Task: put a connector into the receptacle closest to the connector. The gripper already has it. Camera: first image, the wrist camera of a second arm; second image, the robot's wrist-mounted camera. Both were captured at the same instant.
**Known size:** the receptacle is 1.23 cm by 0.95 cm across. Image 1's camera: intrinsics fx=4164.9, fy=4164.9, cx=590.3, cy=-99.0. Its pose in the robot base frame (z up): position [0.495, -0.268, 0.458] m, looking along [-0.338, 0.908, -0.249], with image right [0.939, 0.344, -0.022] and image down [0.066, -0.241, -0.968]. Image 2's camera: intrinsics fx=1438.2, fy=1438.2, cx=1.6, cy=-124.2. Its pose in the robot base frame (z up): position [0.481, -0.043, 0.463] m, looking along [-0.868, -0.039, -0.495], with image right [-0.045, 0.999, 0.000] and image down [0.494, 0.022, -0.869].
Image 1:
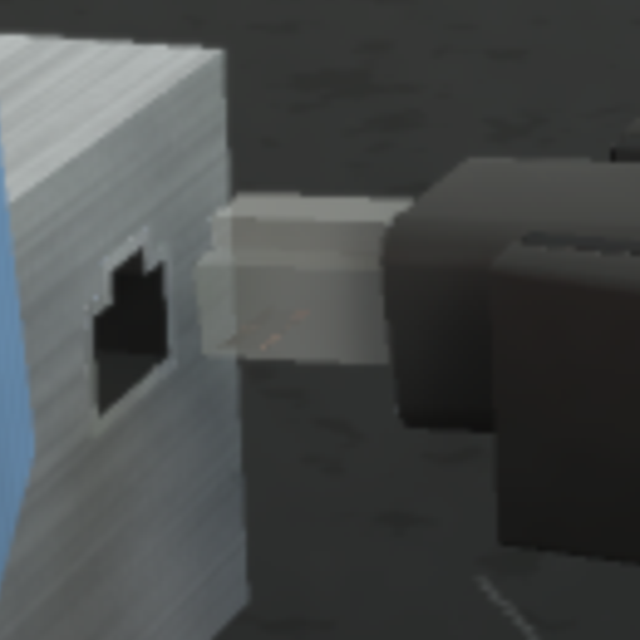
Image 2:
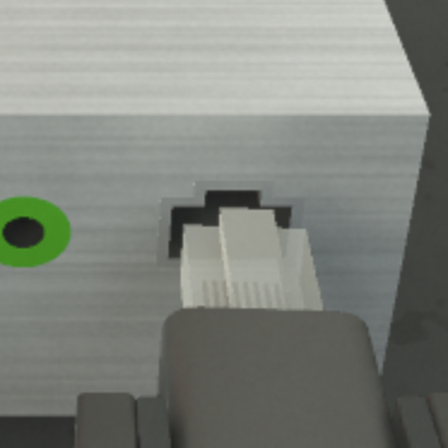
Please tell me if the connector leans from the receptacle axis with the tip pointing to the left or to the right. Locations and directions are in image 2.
right

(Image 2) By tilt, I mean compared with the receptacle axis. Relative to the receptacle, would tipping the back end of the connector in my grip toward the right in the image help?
Yes

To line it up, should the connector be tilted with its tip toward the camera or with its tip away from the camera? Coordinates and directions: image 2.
Tilt it 4° with its tip toward the camera.

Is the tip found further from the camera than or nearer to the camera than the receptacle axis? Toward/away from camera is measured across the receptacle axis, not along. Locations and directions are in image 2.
nearer

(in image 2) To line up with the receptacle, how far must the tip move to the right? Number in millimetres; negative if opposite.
-0.9

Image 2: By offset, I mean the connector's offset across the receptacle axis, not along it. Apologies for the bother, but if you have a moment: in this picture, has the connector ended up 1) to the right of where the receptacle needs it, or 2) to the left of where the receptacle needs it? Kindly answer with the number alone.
1
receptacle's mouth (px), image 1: (130, 337)
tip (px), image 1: (231, 281)
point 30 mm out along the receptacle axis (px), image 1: (542, 376)
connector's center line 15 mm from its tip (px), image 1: (434, 290)
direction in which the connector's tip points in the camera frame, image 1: [-0.94, -0.01, 0.35]
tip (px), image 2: (242, 252)
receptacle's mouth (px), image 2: (229, 232)
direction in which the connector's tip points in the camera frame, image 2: [0.05, -0.44, 0.90]
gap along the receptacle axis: 7.9 mm
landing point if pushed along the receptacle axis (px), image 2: (230, 196)
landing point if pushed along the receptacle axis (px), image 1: (126, 271)
